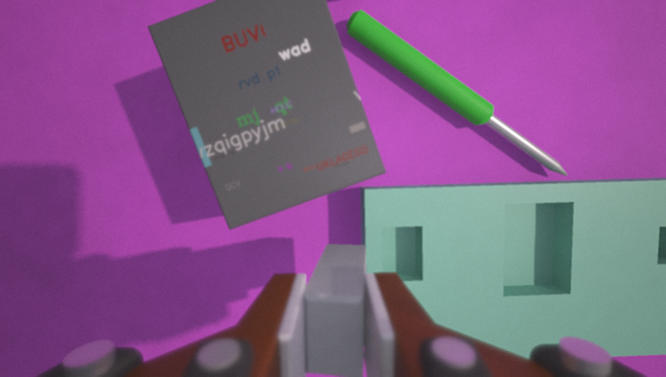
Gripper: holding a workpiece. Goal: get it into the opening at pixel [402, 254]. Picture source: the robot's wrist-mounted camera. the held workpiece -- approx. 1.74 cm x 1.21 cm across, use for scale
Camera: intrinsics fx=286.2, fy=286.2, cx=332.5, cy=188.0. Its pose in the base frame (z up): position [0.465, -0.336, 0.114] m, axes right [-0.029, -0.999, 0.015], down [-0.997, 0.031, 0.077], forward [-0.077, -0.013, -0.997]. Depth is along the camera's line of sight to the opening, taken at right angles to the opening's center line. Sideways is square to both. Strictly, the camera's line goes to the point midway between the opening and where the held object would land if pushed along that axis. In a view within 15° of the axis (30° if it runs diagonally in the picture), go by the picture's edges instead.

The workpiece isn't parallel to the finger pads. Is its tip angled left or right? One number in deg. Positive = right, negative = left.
+7
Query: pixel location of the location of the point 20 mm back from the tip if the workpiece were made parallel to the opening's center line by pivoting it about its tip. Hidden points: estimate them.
(351, 300)
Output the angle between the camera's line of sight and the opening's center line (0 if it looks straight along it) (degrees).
22
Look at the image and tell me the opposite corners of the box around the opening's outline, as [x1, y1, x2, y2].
[381, 226, 422, 282]
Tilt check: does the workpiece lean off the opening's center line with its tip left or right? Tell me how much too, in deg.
8 deg right
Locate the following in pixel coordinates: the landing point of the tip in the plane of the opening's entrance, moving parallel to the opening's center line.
(344, 258)
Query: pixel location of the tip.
(346, 270)
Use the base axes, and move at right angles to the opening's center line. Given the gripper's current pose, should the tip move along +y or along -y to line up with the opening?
-y
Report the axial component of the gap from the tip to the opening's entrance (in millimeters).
11.3
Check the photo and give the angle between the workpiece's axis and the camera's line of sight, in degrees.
23
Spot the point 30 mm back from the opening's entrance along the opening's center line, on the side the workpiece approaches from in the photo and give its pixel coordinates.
(433, 290)
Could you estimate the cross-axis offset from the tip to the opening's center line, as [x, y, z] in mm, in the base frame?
[1.0, -20.6, 0.0]
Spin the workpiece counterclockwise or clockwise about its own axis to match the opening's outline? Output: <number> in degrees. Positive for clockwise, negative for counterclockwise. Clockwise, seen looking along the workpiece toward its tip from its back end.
-1
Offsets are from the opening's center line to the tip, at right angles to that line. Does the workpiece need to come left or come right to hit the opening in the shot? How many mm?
Right, 19.1 mm
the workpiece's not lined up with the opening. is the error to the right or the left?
to the left
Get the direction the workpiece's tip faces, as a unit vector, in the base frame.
[0.04, -0.15, -0.99]
